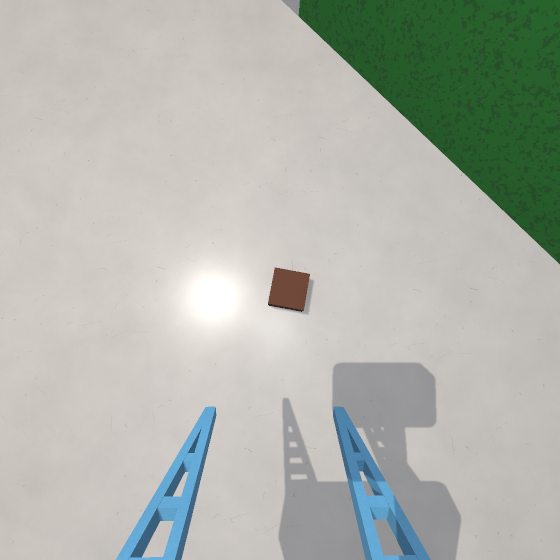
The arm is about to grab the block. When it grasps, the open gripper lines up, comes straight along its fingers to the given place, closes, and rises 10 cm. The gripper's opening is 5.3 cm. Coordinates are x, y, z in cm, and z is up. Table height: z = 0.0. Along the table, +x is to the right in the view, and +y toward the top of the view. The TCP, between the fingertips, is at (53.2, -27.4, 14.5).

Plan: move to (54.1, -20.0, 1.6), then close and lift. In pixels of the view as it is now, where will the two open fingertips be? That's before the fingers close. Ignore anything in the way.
(255, 288) and (312, 288)

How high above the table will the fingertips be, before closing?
1.6 cm

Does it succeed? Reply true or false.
true

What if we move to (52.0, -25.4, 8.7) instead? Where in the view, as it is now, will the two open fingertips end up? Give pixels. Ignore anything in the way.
(215, 354) and (295, 354)

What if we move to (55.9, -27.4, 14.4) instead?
(275, 410) and (391, 410)

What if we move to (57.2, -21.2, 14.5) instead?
(301, 275) and (409, 276)

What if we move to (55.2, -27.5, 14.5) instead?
(258, 411) and (375, 411)
